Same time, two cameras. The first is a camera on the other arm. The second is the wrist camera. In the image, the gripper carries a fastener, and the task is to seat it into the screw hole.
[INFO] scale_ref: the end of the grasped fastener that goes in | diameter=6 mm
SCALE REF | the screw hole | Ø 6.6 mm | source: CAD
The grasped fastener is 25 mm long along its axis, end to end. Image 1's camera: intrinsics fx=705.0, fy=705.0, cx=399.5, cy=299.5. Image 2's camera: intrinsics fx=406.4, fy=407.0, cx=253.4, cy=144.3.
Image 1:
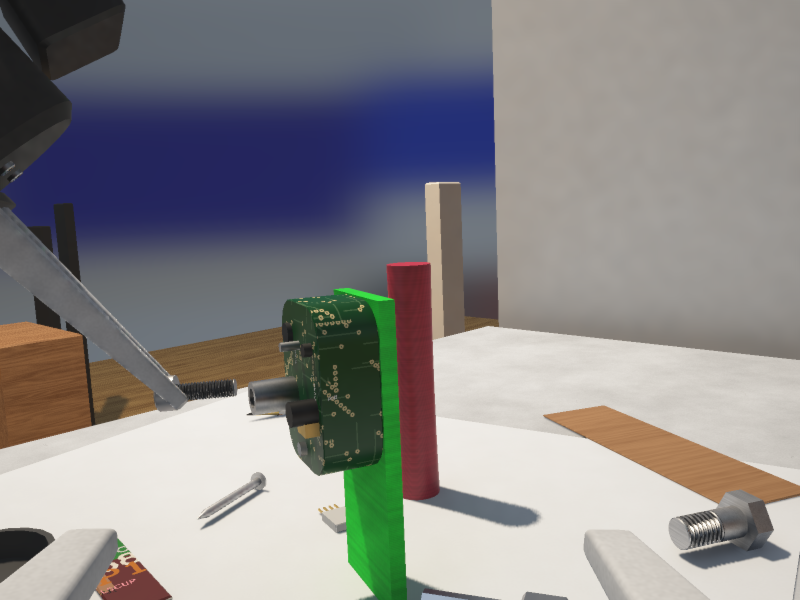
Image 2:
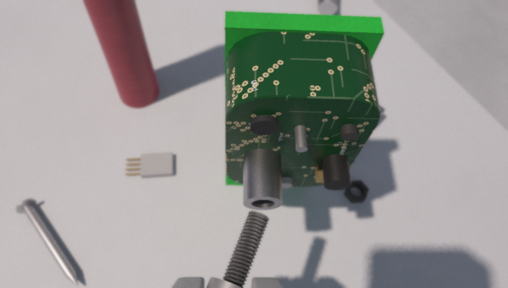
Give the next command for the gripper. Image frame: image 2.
Swing the fastener's back end 21 degrees right, pivoting on its tip. Shift the fastener 1 mm right and 4 mm away from the camera. Then guide it straight in.
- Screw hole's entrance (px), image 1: [251, 398]
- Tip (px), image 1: [235, 387]
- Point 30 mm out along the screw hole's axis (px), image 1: [155, 413]
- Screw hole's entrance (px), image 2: [263, 203]
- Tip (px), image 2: [259, 215]
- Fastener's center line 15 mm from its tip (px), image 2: [238, 270]
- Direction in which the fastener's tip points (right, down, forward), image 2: [0.35, -0.83, 0.43]
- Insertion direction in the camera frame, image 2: [-0.01, -0.89, 0.47]
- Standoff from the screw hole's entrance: 5 mm
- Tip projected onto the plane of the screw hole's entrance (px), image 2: [258, 198]
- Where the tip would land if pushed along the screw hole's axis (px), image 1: [250, 385]
